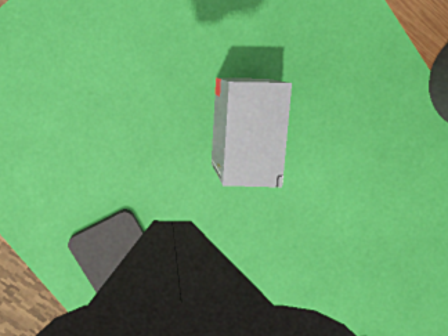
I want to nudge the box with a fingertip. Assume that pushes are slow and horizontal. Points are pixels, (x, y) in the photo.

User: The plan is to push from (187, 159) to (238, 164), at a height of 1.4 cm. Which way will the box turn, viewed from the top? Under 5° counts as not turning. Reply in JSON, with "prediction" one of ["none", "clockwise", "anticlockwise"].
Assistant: {"prediction": "anticlockwise"}

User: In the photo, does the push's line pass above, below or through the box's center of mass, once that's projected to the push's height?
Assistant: Below it

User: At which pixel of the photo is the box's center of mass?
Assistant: (246, 128)
